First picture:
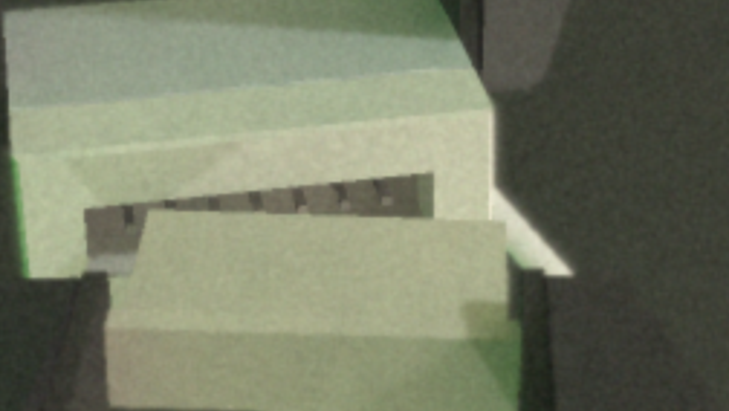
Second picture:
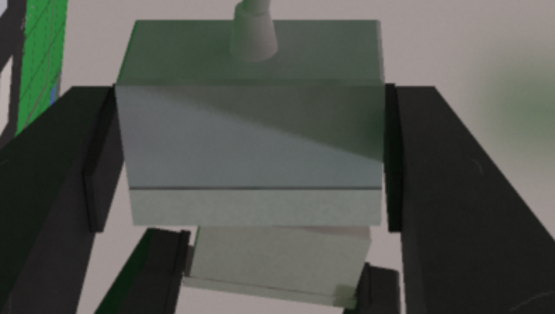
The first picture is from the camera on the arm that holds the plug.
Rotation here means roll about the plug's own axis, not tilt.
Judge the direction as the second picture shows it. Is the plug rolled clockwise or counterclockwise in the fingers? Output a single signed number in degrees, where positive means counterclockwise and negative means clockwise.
2.5
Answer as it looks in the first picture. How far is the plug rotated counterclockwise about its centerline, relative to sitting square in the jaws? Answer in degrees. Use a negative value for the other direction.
-2.5
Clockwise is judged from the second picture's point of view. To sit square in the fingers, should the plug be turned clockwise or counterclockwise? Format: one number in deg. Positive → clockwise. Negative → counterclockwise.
2.5
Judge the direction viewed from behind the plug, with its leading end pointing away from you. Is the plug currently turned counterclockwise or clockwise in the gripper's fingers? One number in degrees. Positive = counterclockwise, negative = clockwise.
-2.5
